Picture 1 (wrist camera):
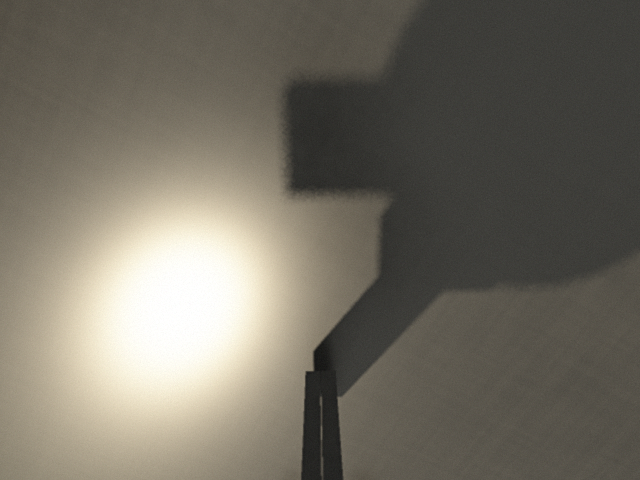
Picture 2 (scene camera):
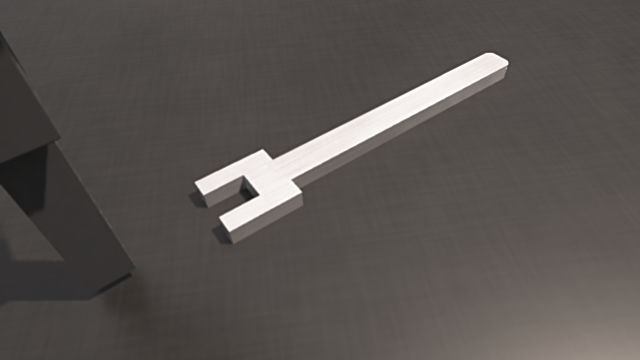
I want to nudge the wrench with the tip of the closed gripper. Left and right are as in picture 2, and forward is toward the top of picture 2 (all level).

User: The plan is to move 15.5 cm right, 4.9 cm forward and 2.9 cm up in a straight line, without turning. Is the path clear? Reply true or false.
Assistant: true
